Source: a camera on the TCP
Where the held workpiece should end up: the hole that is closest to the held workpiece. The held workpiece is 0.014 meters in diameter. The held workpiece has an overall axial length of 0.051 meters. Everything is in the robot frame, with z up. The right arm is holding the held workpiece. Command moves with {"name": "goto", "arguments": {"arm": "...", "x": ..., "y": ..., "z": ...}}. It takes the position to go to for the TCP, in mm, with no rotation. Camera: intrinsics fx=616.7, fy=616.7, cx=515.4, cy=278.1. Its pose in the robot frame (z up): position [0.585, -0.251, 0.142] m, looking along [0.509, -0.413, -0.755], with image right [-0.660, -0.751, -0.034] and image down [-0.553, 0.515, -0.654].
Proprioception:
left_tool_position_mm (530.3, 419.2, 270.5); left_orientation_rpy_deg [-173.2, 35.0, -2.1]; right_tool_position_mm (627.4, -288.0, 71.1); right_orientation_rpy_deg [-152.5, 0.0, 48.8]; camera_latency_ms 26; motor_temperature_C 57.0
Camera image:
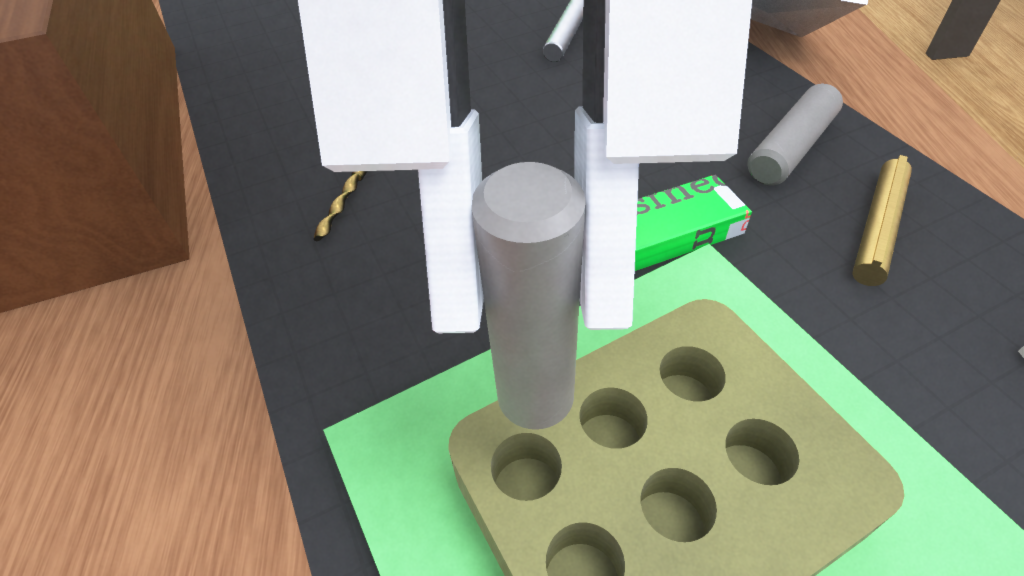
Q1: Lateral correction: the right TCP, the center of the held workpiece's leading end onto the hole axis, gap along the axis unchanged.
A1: {"name": "goto", "arguments": {"arm": "right", "x": 626.6, "y": -284.3, "z": 71.1}}
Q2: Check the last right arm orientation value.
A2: [-152.5, 0.0, 48.8]
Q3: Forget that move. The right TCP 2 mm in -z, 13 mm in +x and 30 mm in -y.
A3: {"name": "goto", "arguments": {"arm": "right", "x": 640.4, "y": -318.0, "z": 69.1}}
